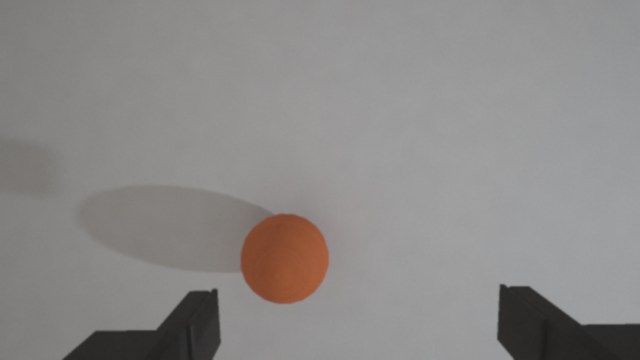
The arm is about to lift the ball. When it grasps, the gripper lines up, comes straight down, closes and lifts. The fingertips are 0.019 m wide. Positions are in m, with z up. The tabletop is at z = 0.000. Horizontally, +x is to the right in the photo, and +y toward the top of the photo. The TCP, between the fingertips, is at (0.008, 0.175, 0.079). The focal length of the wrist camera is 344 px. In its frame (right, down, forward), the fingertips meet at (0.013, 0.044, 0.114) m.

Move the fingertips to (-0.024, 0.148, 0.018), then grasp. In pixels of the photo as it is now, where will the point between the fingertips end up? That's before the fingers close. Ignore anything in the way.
(284, 301)

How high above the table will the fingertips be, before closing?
0.018 m

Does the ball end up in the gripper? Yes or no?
No

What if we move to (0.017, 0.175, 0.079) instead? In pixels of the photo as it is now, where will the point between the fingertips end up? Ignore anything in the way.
(384, 313)

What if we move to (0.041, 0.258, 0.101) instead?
(507, 32)

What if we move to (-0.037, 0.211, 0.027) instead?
(252, 183)

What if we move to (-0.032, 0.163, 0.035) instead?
(262, 287)

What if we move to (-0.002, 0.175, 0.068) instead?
(326, 297)

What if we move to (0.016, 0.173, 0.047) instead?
(368, 277)

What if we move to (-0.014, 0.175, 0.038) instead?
(300, 266)
